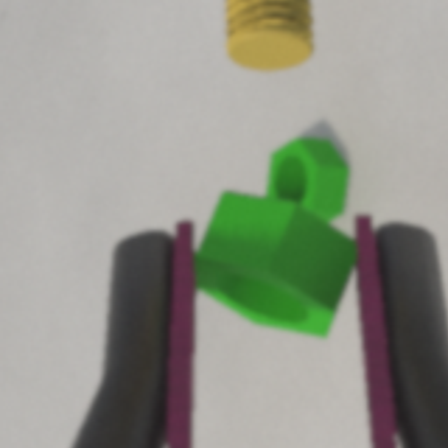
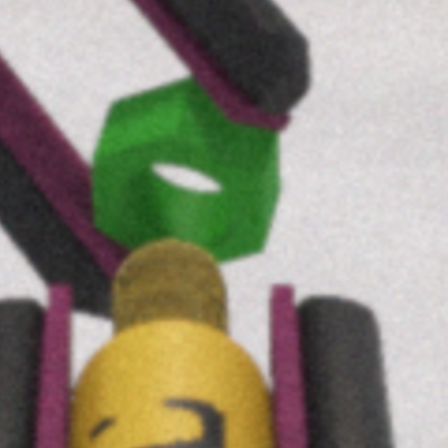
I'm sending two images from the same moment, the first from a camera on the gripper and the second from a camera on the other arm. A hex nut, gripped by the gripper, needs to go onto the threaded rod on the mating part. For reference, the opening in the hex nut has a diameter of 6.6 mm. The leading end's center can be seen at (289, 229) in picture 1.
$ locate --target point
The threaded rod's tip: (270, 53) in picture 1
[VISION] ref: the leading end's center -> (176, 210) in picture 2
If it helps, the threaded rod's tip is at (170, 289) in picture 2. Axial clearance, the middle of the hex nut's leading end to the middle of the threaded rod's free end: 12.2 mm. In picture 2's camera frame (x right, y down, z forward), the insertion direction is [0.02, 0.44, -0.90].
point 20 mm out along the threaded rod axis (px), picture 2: (169, 129)
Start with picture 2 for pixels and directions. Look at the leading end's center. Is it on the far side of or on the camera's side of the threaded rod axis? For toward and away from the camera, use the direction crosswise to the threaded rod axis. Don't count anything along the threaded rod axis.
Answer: far side
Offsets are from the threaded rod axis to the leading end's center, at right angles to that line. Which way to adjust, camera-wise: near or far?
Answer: Near.
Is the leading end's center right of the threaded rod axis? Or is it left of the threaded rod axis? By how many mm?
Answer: 0 mm
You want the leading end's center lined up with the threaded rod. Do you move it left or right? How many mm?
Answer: 0 mm
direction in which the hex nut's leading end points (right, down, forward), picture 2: [-0.21, 0.69, -0.69]
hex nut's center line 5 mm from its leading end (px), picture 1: (261, 297)
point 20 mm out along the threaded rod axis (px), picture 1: (280, 338)
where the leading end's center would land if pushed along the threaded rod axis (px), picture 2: (177, 312)
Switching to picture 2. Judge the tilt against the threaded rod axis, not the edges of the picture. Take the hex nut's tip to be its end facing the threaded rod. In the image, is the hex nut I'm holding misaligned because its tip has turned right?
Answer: No
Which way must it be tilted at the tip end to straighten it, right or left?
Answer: right
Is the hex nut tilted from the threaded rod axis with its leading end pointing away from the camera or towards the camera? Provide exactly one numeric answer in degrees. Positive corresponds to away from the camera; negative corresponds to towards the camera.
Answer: 19
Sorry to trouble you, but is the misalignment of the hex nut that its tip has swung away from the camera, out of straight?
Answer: Yes
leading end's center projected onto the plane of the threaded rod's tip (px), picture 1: (283, 60)
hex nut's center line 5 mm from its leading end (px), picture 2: (196, 148)
